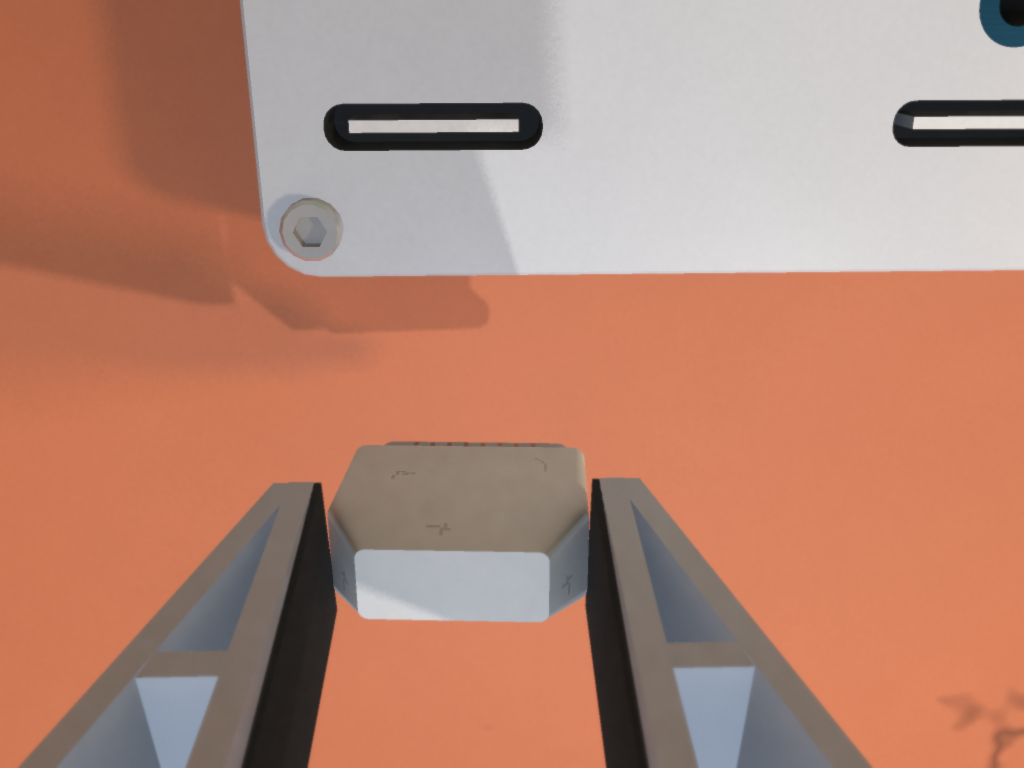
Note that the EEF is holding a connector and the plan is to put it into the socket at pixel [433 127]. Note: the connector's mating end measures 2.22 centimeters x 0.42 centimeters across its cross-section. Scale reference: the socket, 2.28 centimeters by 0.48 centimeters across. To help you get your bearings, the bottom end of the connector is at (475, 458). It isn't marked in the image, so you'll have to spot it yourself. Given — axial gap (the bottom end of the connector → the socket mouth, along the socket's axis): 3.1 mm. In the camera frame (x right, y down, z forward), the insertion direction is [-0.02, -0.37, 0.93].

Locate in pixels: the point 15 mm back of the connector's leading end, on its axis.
(464, 519)
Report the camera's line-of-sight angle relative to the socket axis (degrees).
7
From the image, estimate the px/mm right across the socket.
9.6
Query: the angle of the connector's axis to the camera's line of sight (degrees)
25
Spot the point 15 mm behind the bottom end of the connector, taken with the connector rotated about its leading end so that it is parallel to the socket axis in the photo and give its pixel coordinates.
(473, 522)
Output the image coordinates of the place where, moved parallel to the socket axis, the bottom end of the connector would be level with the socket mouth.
(475, 446)
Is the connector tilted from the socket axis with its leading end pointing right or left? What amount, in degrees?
4° right
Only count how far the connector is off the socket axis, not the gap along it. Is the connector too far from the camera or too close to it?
Too far from the camera, by 36.0 mm.
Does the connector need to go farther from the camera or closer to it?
Closer to the camera, by 36.0 mm.
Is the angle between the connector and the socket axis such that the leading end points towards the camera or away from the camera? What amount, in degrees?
1° away
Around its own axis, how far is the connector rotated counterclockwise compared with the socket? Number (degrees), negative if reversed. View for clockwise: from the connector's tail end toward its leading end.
0
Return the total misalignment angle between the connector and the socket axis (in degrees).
4
